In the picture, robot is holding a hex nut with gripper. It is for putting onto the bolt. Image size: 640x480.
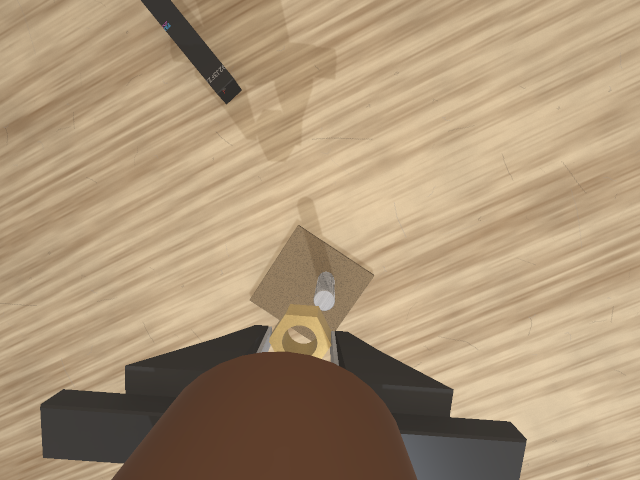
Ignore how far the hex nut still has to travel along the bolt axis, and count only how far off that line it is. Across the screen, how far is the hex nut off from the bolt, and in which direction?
10 mm to the left
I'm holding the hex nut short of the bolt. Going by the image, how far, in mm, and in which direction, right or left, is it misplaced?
10 mm, left
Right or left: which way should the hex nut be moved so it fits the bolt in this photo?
right
